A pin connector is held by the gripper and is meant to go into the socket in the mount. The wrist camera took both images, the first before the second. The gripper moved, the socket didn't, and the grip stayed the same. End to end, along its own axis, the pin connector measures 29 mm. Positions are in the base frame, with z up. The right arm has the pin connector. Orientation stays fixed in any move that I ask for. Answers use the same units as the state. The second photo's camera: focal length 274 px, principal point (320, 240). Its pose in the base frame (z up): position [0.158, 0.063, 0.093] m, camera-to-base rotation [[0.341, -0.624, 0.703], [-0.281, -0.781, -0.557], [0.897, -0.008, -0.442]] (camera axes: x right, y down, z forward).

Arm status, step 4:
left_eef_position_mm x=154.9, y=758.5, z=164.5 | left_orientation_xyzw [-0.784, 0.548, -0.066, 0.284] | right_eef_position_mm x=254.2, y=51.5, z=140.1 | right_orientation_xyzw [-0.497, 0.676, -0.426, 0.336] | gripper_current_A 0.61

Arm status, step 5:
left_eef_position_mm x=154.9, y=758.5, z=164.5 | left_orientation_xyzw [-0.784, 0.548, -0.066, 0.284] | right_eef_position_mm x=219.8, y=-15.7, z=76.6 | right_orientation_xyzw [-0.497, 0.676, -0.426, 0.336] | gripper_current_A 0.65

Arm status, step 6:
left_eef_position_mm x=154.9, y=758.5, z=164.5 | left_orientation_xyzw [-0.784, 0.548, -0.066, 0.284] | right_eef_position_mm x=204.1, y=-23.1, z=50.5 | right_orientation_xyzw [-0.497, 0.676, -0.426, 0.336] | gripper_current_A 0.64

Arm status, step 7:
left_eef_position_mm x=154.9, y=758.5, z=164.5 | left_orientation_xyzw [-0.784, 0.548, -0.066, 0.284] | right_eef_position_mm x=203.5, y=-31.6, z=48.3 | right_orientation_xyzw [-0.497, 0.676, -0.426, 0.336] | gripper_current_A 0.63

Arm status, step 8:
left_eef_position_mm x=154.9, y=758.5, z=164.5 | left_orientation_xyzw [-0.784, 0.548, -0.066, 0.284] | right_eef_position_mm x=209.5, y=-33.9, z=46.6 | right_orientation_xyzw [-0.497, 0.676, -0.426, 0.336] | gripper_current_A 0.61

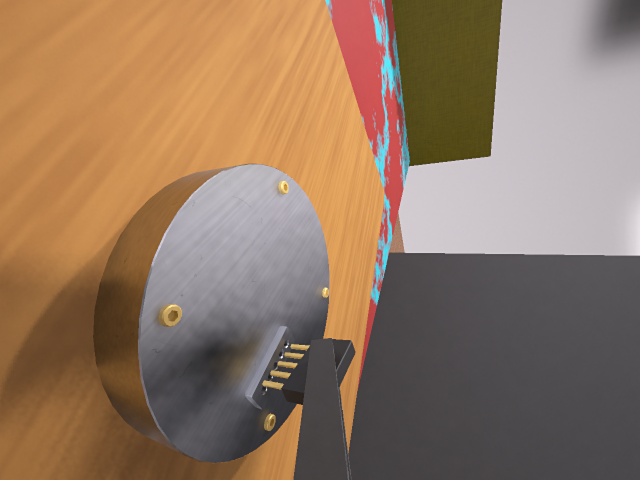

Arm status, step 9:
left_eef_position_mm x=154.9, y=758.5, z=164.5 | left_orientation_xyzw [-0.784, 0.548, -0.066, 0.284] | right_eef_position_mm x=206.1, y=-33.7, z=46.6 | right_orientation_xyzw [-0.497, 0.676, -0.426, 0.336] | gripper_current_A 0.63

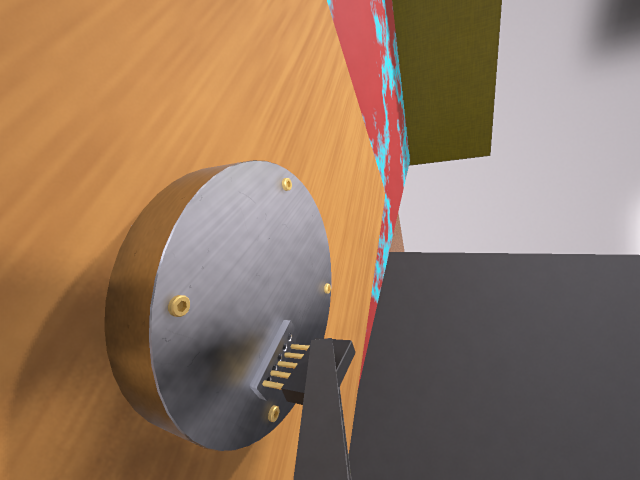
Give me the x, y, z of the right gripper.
x=206.1, y=-33.7, z=46.6
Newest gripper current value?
0.63 A
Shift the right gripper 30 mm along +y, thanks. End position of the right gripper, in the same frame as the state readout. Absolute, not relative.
x=206.1, y=-3.7, z=46.6
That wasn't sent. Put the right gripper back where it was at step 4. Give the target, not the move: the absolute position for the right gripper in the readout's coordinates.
x=254.2, y=51.5, z=140.1
